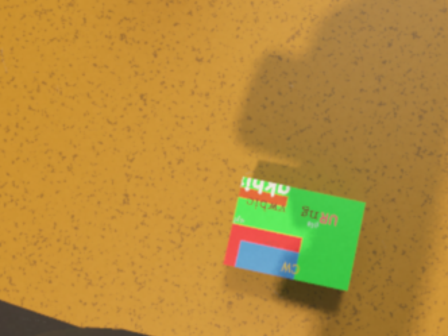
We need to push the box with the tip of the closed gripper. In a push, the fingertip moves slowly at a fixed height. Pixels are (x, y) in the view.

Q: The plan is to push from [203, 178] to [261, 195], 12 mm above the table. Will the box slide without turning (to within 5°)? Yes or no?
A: No
